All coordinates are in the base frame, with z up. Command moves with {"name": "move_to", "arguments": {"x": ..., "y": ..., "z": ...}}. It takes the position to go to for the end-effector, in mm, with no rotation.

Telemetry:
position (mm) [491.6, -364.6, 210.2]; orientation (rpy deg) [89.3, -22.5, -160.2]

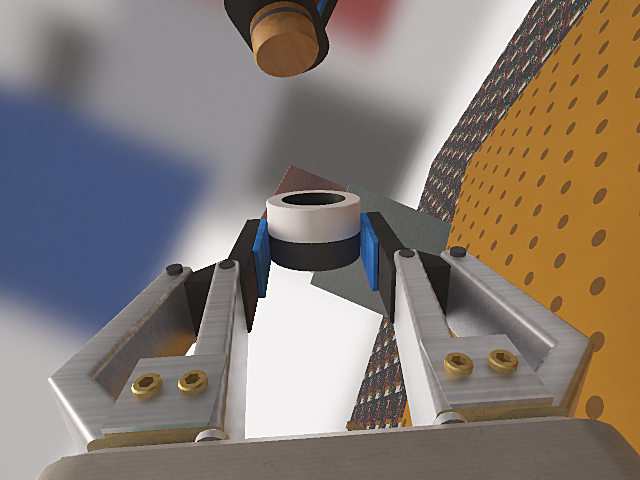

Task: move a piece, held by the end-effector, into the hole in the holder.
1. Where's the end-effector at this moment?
[491.6, -364.6, 210.2]
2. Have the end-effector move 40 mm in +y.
{"name": "move_to", "arguments": {"x": 491.6, "y": -324.6, "z": 210.2}}
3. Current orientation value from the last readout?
[89.3, -22.5, -160.2]
